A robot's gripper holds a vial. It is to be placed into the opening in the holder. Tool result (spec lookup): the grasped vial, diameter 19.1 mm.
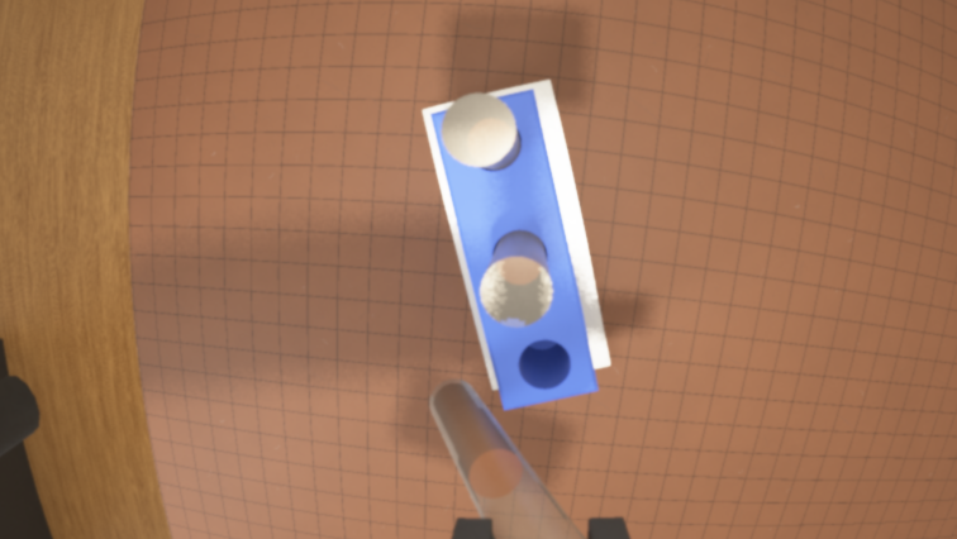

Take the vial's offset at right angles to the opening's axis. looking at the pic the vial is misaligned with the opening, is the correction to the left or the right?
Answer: to the right
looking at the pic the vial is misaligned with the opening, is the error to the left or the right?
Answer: to the left
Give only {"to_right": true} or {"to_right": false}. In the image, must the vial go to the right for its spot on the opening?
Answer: {"to_right": true}
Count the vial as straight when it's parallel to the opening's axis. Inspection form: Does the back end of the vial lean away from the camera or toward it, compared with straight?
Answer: The back end leans 5° toward the camera.
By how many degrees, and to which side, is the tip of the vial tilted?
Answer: 18° to the left
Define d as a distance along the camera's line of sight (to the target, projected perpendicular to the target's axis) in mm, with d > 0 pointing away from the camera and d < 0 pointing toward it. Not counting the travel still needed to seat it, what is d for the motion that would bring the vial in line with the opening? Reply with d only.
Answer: -18.8
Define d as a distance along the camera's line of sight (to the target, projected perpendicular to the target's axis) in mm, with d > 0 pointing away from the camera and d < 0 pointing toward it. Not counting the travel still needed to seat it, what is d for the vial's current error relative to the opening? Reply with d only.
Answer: 18.8
